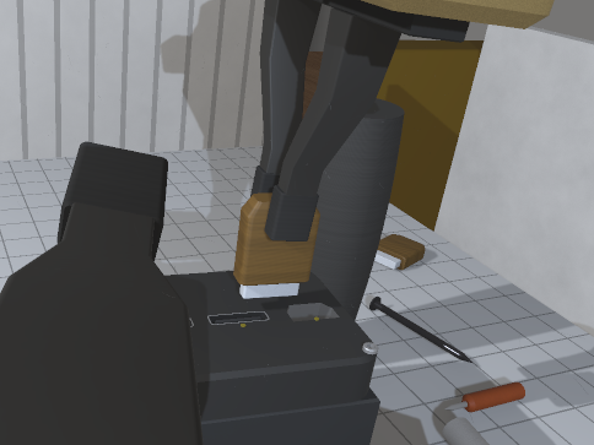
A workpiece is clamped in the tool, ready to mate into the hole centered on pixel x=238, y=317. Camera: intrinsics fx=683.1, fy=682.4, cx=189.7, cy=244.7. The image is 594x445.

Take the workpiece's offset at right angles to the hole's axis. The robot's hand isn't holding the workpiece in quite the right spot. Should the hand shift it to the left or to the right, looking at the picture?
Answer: It should shift it to the left.

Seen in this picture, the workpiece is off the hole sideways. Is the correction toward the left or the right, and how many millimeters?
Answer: Toward the left, 11 mm

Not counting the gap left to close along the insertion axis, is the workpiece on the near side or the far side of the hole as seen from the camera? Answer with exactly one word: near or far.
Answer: far
